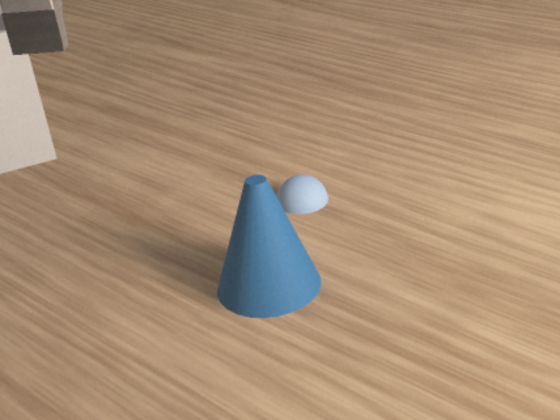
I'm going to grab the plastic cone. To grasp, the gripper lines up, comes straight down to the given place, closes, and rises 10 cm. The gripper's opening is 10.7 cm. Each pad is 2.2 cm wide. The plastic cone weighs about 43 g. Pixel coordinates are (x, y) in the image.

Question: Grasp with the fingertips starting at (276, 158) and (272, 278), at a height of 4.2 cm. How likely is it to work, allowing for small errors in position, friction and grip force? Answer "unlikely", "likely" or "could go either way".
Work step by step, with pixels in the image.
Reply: Way in: clear.
The fingers overlap it by 1.6 cm from their tips.
Width at the pads: 2.0 cm
Once gripped, the pads press on it about 20° from head-on.
Weight: about 43 g
Center of mass: (265, 255), 0.3 cm horizontally from the middle of where it's gripped
The pads can hold that.
Answer: likely
